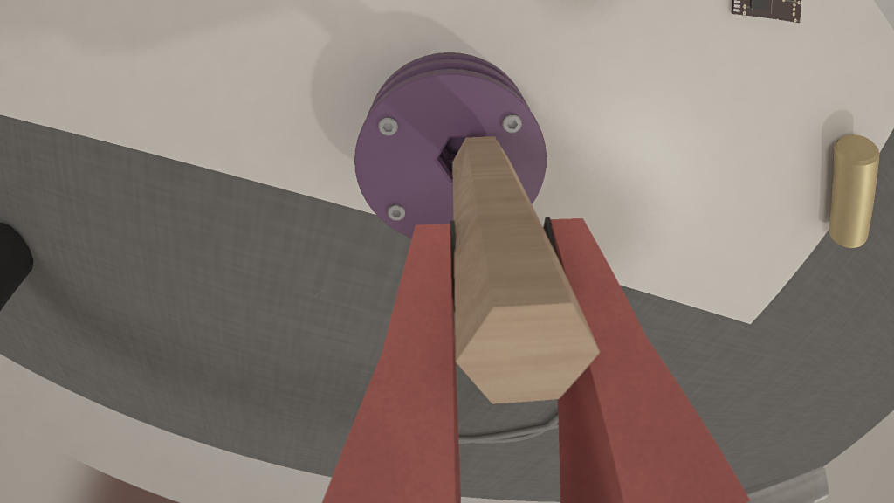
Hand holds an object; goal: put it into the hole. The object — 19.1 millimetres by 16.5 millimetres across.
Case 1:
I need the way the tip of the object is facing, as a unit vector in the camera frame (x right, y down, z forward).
[0.01, -0.45, 0.89]
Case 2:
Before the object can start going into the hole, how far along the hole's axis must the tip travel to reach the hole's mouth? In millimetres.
10.5 mm
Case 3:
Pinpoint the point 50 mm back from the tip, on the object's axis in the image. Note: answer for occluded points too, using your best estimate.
x=495, y=216
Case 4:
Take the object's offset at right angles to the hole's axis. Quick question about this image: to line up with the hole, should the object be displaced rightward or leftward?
It should be displaced leftward.
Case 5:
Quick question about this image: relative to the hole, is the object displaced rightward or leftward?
It's displaced rightward.
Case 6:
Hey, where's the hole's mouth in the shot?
x=464, y=159
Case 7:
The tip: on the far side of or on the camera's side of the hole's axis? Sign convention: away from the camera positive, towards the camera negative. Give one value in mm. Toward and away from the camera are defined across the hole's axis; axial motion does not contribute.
-3.7
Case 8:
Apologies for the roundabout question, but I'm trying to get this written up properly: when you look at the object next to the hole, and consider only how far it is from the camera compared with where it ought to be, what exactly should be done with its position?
Move it farther from the camera
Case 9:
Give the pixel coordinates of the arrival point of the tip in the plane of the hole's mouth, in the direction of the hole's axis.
x=478, y=148
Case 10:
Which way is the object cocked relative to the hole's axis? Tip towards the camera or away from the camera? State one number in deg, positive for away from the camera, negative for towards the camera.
11
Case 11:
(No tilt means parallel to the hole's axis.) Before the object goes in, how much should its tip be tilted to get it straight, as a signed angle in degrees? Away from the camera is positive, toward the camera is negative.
-11°
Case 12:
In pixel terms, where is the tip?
x=481, y=161
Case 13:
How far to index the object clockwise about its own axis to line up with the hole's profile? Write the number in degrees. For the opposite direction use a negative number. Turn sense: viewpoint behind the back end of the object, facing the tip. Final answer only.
2
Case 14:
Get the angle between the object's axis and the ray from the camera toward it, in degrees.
15 degrees
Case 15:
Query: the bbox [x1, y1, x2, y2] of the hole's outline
[438, 138, 489, 180]
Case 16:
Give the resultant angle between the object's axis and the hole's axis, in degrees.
11 degrees
